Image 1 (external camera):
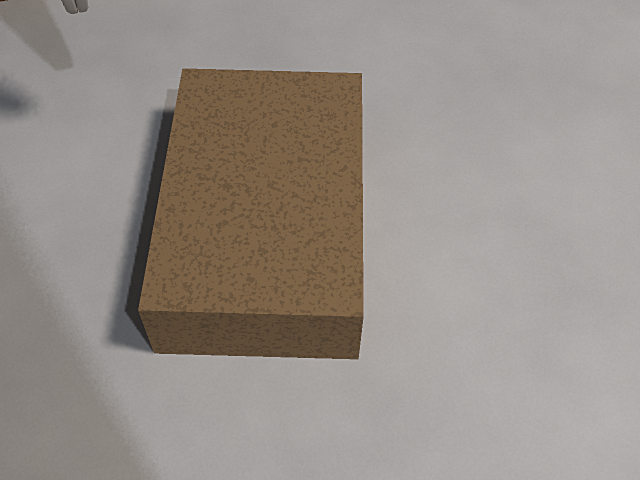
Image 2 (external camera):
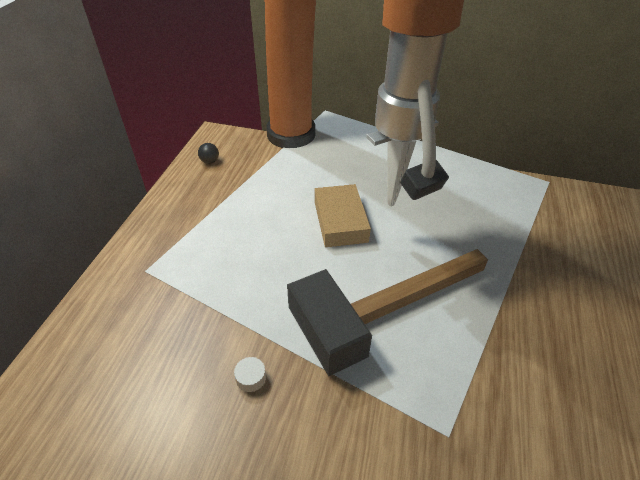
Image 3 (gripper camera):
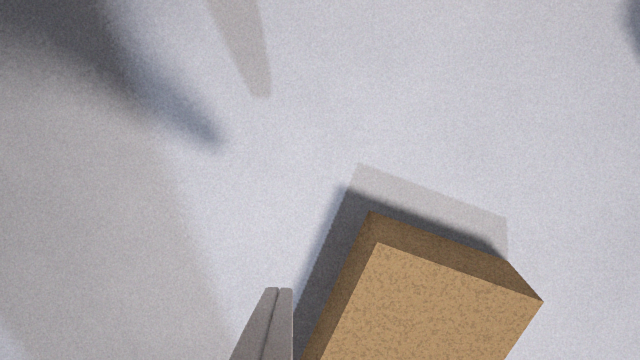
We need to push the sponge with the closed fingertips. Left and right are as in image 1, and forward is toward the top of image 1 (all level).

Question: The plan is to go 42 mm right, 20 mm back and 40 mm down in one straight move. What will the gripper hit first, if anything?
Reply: The sponge
